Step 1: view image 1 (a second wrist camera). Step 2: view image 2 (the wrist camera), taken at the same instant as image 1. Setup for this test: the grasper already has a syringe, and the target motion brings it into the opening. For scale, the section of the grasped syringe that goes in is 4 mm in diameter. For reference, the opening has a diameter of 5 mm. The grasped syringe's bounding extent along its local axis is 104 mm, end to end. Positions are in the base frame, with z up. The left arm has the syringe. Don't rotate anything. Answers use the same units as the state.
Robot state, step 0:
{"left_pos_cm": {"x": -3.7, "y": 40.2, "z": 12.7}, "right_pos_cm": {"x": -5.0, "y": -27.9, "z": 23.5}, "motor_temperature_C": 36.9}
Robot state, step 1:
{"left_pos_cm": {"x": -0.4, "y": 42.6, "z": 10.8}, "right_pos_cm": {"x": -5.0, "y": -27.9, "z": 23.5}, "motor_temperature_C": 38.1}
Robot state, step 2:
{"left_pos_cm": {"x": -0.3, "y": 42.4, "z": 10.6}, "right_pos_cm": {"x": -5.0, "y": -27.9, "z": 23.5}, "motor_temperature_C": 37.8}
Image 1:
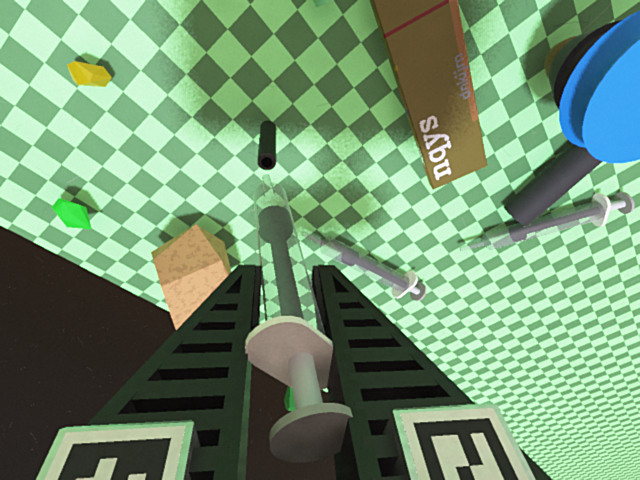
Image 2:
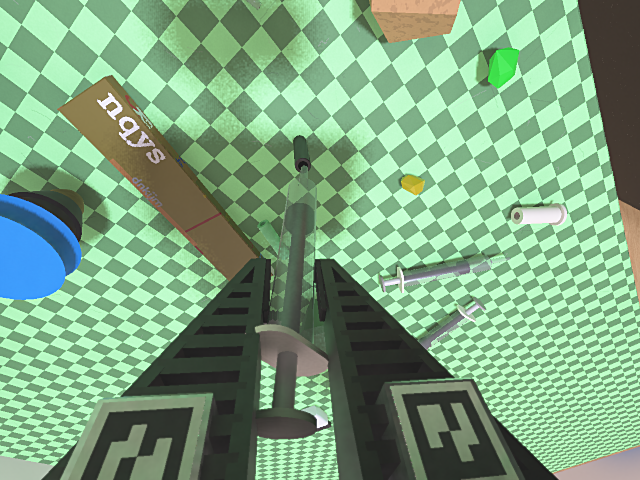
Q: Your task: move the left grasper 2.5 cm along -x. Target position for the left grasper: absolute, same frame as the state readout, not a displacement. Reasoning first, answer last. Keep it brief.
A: Now at {"x": -0.3, "y": 42.4, "z": 10.6}
Move by {"x": -2.5, "y": 0.0, "z": 0.0}
x: -0.3 - 2.5 = -2.8
y: 42.4 + 0.0 = 42.4
z: 10.6 + 0.0 = 10.6
Final answer: {"x": -2.8, "y": 42.4, "z": 10.6}
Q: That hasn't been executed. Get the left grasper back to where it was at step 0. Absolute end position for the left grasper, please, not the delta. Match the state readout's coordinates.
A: {"x": -3.7, "y": 40.2, "z": 12.7}
